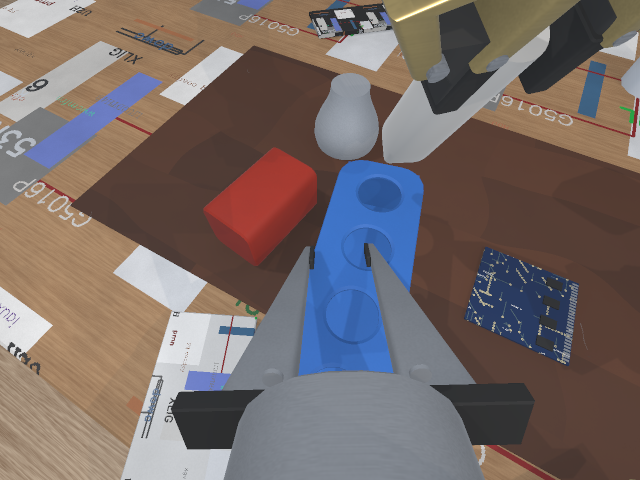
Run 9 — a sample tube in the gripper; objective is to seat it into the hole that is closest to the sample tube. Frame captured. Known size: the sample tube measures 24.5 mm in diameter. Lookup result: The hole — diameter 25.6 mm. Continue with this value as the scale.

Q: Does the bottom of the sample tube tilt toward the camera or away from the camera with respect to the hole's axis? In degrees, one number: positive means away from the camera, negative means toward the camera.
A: 16

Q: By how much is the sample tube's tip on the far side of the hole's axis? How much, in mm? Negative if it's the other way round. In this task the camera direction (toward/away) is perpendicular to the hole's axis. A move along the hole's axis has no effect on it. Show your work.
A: Bottom at [389, 157], hole at [380, 192]
Gap along the axis ≈ 28.7 mm
Pushed straight in, it lands at [380, 192]
Its miss has a component of 0.2 px toward the camera
Scale that way ≈ 1.33 px/mm
Offset = 0.2 / 1.33 = 0.2 mm
Answer: -0.2

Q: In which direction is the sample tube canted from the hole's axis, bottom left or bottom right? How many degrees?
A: 15° left
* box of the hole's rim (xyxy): [358, 176, 401, 210]
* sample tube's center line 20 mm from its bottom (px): [405, 138]
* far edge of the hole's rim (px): [384, 176]
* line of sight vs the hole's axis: 40°
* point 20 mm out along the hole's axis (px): [386, 169]
